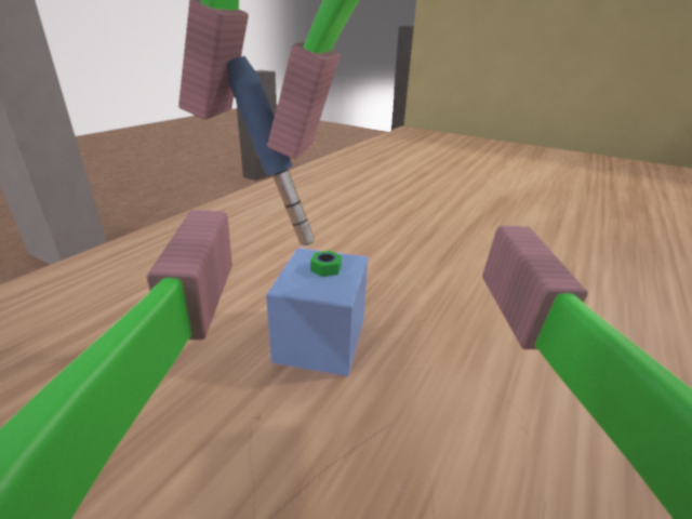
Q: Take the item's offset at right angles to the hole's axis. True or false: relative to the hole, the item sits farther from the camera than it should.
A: False

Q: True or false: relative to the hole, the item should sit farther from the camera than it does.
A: True

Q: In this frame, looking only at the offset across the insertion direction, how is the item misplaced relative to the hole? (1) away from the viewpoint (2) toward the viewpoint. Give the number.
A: 2

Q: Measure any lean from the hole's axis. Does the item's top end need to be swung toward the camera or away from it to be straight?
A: The top end needs to be swung toward the camera.

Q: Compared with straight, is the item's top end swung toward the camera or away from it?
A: The top end is swung away from the camera.

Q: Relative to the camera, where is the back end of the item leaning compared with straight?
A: Away from the camera

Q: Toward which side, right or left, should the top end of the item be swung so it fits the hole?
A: right

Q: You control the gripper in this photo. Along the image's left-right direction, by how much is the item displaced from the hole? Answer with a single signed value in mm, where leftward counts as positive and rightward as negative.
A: +7.3 mm

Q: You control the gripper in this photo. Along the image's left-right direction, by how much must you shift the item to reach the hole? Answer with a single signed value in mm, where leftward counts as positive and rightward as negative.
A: -7.3 mm

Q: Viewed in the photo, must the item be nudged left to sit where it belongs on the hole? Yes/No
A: No
